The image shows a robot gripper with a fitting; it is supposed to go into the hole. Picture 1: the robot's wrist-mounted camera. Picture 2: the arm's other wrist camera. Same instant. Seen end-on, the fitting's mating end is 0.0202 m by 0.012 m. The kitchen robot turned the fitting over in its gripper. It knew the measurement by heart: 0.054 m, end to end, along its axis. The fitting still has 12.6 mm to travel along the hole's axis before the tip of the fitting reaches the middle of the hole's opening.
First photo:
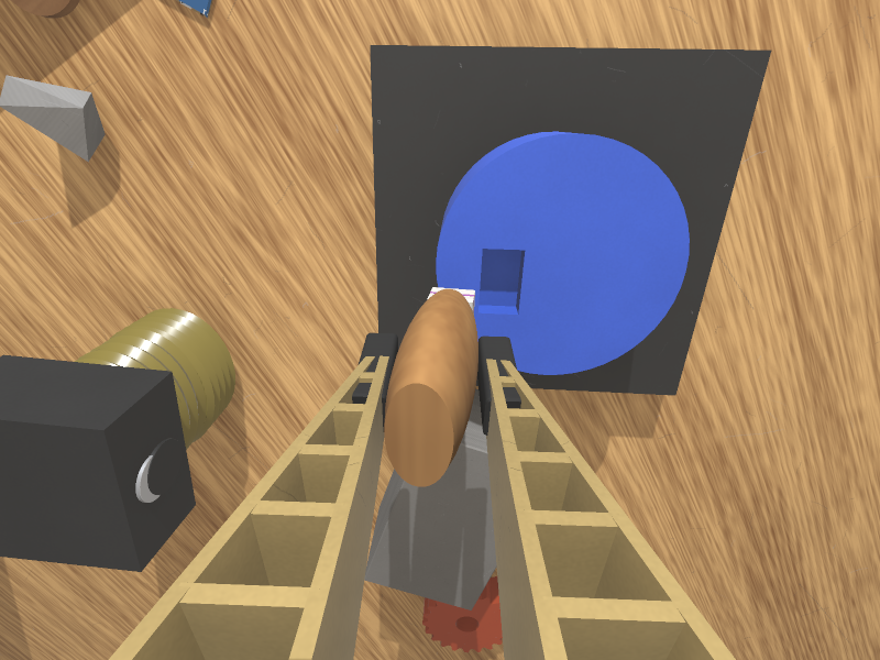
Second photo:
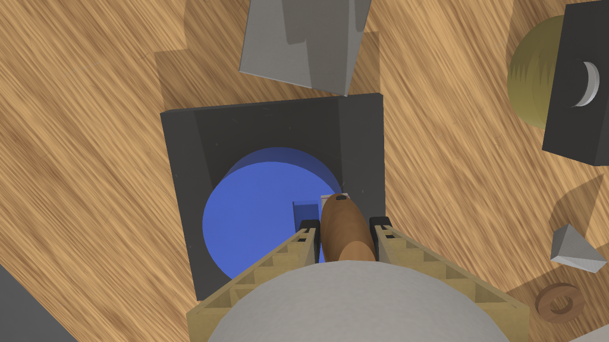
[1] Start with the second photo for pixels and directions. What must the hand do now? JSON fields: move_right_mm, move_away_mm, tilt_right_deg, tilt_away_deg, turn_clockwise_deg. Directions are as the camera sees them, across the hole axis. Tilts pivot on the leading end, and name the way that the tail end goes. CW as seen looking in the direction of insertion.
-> {"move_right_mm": -13.6, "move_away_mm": 8.9, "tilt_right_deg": -6, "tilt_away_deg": 2, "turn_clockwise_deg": 0}
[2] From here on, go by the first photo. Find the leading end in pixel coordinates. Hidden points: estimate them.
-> [453, 319]
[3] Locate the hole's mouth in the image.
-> [500, 282]
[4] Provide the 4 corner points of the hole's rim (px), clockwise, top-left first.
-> [482, 248], [525, 250], [518, 314], [478, 313]
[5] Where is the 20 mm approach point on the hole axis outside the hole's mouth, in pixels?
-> [506, 306]
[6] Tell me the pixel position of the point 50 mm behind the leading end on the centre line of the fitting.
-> [422, 426]
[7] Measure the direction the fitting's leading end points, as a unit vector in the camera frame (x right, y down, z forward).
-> [0.16, -0.43, 0.89]
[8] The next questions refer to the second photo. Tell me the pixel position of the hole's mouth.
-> [306, 219]
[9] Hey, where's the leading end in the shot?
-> [335, 214]
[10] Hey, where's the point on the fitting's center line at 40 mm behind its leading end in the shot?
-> [350, 255]
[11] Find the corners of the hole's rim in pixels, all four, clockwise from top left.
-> [292, 201], [317, 199], [320, 237], [296, 239]
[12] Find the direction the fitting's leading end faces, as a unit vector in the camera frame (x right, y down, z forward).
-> [-0.05, -0.26, 0.96]
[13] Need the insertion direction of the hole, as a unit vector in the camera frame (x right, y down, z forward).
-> [0.05, -0.30, 0.95]
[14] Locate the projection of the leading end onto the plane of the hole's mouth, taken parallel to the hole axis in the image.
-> [334, 203]
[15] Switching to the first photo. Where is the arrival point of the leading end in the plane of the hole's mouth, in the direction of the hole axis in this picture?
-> [453, 304]
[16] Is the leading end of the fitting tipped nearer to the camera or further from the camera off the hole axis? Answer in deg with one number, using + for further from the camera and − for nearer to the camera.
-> -1
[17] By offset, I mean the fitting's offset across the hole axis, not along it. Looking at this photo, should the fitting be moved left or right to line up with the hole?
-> It should be moved right.
